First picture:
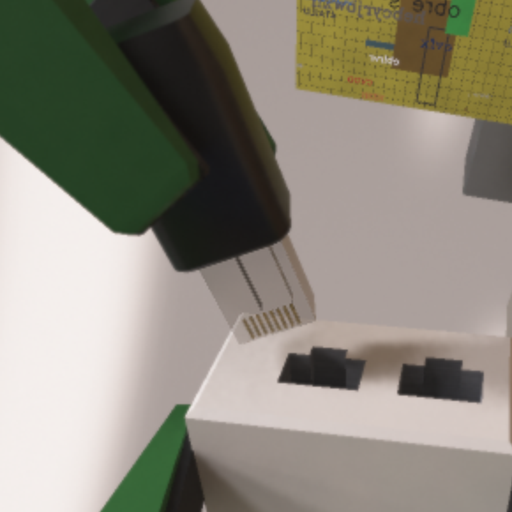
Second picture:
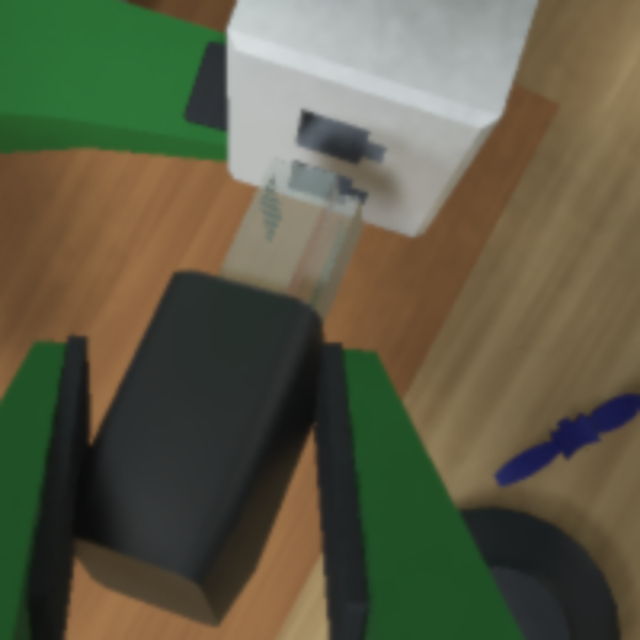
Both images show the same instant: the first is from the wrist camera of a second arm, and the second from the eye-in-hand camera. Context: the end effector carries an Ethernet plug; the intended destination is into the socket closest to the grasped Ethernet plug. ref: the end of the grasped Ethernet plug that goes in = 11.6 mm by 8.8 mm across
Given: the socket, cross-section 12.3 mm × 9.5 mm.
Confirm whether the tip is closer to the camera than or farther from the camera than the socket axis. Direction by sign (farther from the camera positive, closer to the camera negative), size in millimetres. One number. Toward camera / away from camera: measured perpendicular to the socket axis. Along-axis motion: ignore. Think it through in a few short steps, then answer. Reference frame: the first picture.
The first picture: tip at (278, 320), socket at (322, 371)
The second picture: tip at (309, 199), socket at (331, 138)
Let g be the gap along the axis, d the offset away from the first picture's camera, and s the offset to the right in the first picture
s ≈ -5.9 mm
In the first picture it looks 7.7 mm out along the axis: 0.78 g + 0.63 d + 0.02 s = 7.7
In the second picture it looks -0.1 mm across the axis (right is positive): 0.95 d + 0.3 s = -0.1
Solving: g = 8.6 mm, d = 1.8 mm
Answer: 1.8

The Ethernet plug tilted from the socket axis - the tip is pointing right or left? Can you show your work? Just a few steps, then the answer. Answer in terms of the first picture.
Tip at (278, 320)
30 mm back along its center line: (183, 125)
If it were straight, that would be at (256, 112)
The difference has a component of 74.1 px left
At about 8.53 px/mm, that's 74.1 / 8.53 = 8.7 mm
Its tail end leans asin(8.7 / 30) = 17° that way, so its tip points right
Answer: right

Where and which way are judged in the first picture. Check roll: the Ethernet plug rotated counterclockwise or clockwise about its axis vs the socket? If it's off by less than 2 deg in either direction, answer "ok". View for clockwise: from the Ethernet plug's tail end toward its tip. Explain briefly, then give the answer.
Across its tip, its midline runs from (240, 332) to (315, 308)
Matched to the socket, that would run from (242, 326) to (314, 314)
So it's rolled about 15° counterclockwise
Answer: counterclockwise
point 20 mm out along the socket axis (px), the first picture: (315, 255)
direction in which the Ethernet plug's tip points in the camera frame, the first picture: [0.30, 0.73, 0.61]
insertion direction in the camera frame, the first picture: [0.01, 0.77, 0.63]
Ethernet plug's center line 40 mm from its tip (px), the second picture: (149, 567)
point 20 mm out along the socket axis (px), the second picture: (270, 315)
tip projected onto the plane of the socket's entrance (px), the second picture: (336, 120)
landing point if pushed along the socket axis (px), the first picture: (282, 366)

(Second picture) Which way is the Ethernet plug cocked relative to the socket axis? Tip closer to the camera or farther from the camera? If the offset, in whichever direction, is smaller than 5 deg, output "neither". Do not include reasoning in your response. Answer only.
farther

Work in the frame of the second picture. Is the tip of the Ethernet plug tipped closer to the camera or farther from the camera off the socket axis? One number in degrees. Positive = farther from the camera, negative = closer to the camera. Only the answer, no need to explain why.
16
